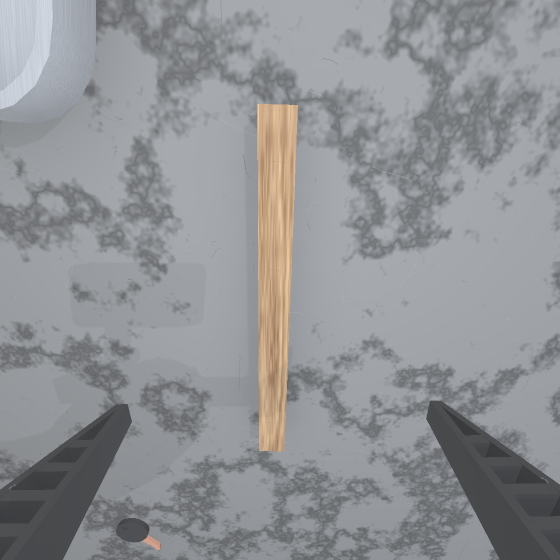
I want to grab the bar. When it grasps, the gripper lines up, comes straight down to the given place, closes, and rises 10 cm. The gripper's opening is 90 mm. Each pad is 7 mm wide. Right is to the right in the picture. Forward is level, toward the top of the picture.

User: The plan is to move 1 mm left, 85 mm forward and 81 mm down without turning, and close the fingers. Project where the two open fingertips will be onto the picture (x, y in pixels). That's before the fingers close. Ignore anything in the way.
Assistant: (177, 129) and (374, 128)

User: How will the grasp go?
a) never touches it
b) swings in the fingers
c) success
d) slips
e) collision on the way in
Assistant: c

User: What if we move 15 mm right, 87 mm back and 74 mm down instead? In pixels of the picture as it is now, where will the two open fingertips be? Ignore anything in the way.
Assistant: (232, 427) and (371, 425)

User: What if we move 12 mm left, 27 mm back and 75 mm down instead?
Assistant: (179, 347) and (336, 346)

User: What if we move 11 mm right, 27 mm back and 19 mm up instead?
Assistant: (156, 543) and (484, 538)

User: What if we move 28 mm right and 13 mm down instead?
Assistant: (229, 384) and (491, 381)

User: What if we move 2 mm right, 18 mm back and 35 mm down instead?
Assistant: (179, 382) and (386, 379)

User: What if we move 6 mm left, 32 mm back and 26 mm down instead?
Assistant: (158, 423) and (370, 420)

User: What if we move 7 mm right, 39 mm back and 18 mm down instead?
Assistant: (185, 452) and (406, 450)
